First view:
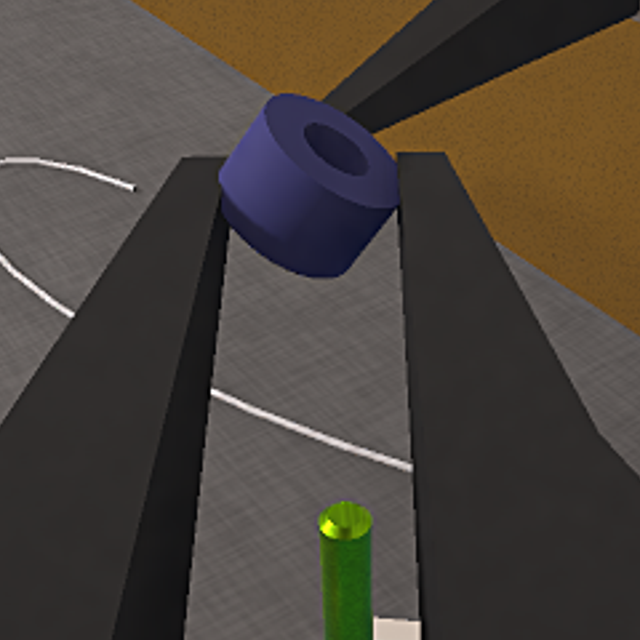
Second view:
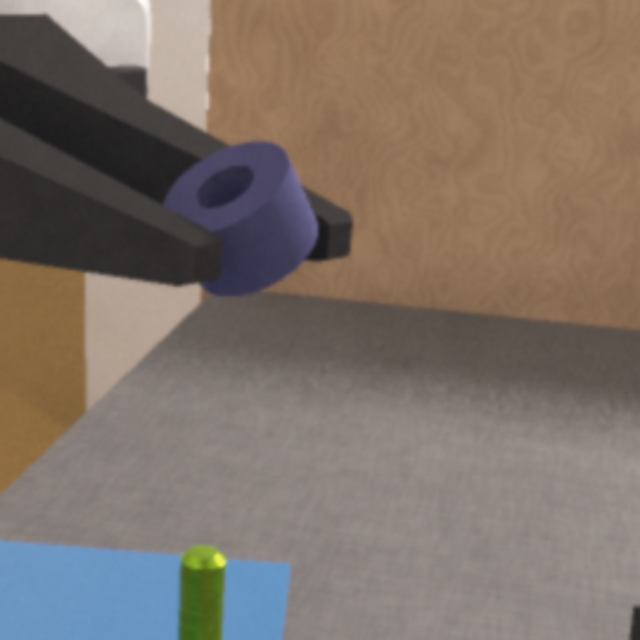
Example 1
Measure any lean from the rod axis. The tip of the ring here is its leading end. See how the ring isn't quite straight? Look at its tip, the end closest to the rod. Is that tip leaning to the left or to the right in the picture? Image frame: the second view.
Right
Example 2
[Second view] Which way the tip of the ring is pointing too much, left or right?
It points too much to the right.
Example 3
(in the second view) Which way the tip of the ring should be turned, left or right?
It should be turned to the left.
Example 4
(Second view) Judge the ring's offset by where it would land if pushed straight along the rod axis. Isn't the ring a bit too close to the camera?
No
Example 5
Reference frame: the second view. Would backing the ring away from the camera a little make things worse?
Yes
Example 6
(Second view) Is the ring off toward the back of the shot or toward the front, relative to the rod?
Toward the back
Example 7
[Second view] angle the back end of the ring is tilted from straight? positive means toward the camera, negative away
+24°
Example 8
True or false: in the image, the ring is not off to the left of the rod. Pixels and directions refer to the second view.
True
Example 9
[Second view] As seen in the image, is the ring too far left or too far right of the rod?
Too far right
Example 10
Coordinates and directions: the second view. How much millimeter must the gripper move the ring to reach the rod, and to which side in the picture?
6 mm to the left
